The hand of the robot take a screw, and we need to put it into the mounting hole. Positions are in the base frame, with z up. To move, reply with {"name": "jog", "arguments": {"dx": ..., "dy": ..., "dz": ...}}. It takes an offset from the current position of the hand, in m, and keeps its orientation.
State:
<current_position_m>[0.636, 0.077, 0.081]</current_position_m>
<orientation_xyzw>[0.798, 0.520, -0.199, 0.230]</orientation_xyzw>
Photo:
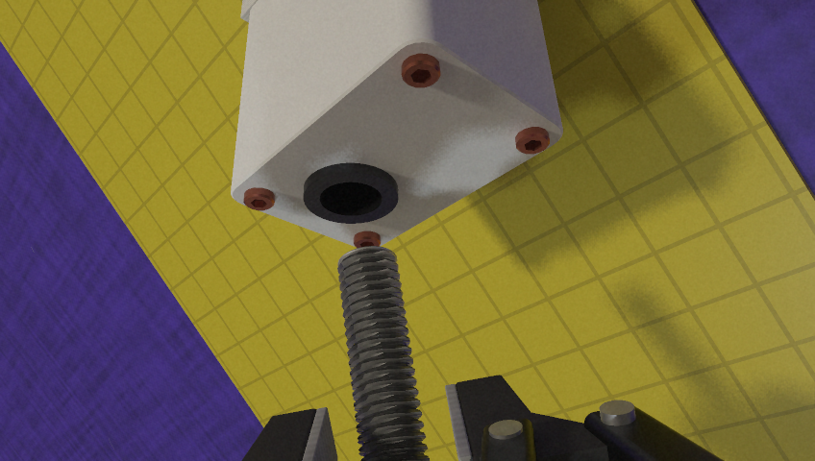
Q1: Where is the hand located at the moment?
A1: [0.636, 0.077, 0.081]
